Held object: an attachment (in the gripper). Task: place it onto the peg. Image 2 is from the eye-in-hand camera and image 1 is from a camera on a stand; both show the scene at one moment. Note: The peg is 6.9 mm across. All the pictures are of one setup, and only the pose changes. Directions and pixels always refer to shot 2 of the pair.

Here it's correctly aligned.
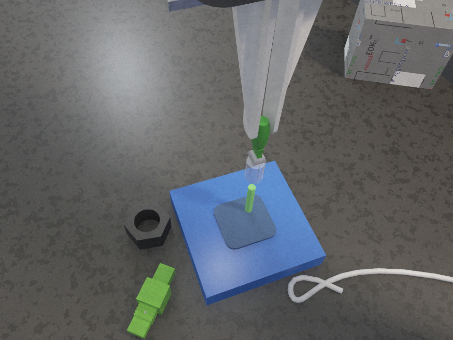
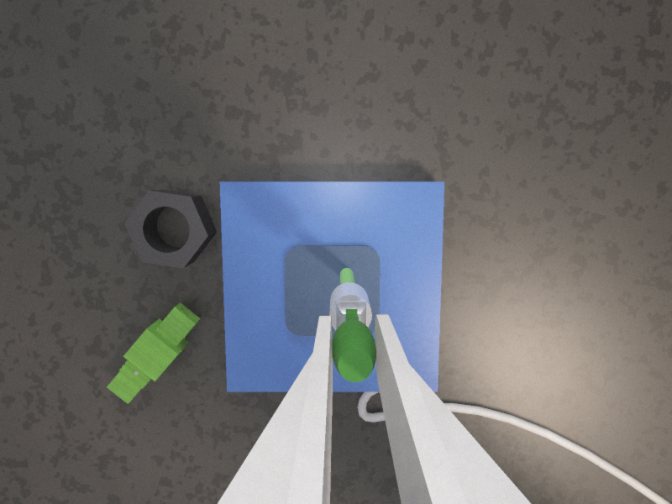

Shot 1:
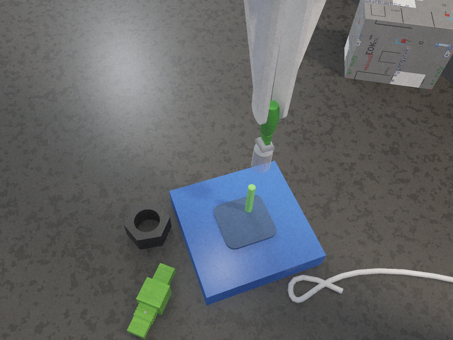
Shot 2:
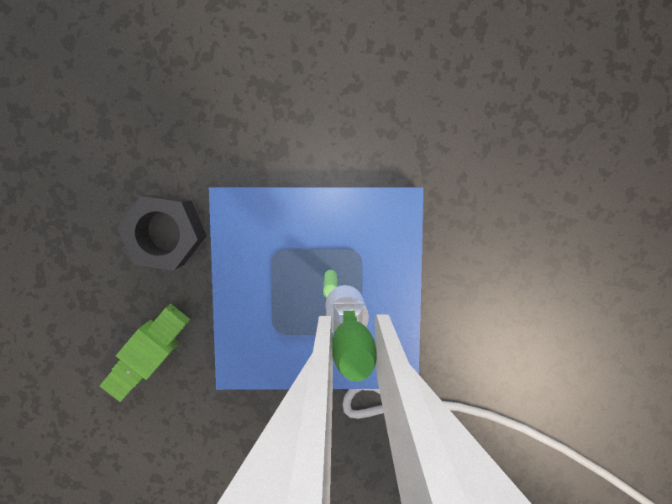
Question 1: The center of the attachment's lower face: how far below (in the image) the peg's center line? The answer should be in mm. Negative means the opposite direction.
-1.4
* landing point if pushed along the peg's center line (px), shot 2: (342, 289)
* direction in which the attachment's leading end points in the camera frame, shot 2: [-0.03, -0.13, 0.99]

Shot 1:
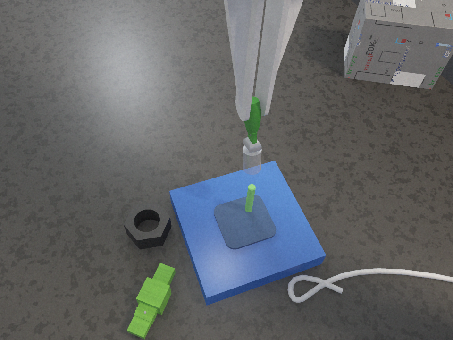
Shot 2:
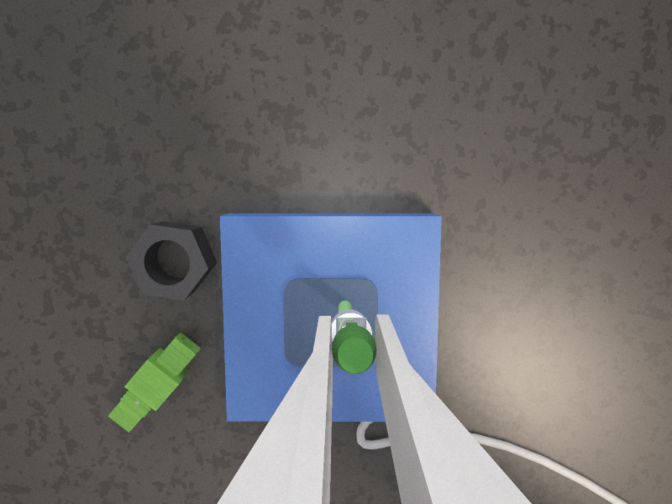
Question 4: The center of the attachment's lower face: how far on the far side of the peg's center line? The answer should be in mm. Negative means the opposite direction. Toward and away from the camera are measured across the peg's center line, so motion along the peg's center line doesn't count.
-6.4
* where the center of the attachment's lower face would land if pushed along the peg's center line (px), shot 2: (348, 315)
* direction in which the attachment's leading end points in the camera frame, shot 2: [0.01, 0.05, 1.00]
